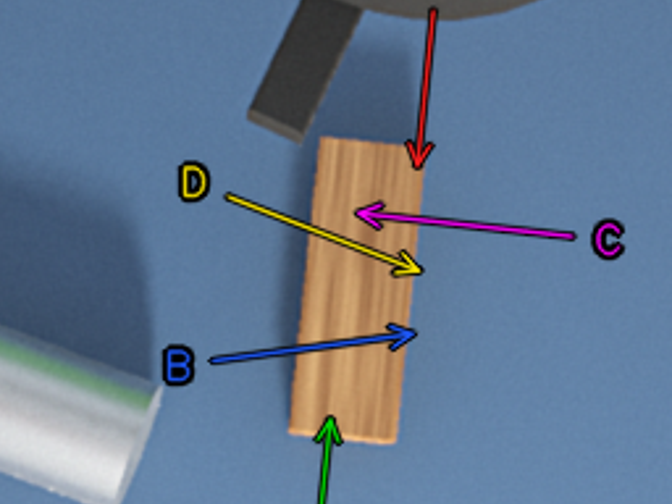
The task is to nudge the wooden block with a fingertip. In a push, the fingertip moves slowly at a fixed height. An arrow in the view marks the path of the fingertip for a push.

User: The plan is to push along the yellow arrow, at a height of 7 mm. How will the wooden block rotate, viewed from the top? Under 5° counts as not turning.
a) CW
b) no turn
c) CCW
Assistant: a
